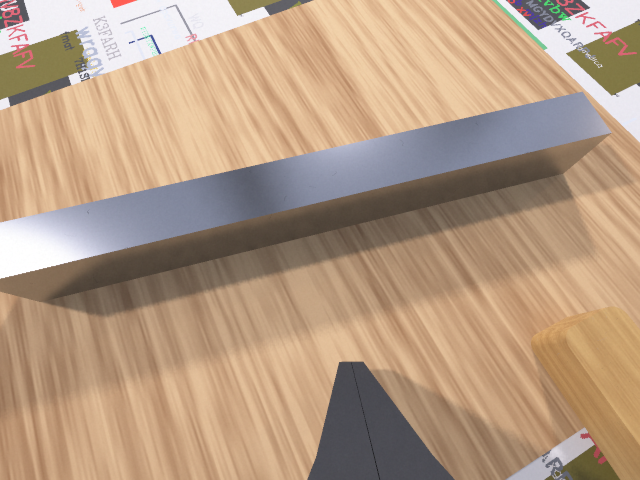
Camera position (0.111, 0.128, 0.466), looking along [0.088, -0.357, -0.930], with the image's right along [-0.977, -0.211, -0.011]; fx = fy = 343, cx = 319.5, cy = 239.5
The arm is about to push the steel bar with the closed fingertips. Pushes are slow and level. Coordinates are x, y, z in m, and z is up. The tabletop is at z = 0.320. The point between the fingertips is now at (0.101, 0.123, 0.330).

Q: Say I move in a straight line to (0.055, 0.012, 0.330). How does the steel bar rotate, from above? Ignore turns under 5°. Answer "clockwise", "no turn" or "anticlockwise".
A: anticlockwise

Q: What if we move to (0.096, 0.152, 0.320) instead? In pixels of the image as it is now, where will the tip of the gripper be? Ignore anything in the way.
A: (348, 452)

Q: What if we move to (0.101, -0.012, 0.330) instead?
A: (398, 91)

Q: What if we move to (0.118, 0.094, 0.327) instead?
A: (323, 283)
